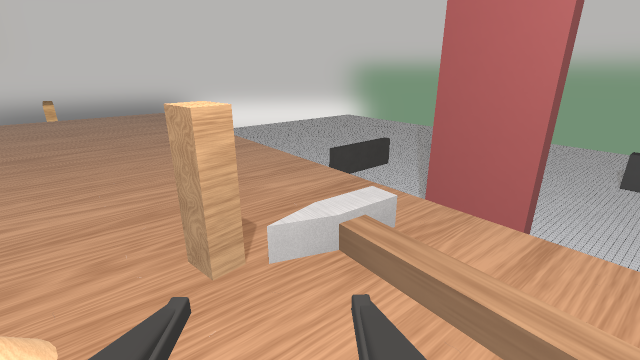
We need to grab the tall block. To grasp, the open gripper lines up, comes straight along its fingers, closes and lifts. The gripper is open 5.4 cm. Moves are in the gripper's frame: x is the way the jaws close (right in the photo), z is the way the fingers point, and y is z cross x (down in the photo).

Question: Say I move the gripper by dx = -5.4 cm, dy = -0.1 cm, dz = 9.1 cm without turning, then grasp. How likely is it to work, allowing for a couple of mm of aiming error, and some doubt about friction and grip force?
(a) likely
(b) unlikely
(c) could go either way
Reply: b

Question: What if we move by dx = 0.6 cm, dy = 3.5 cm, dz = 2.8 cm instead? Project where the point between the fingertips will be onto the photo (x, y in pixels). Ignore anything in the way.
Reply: (297, 322)

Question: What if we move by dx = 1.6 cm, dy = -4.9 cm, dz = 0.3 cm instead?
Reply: (318, 160)
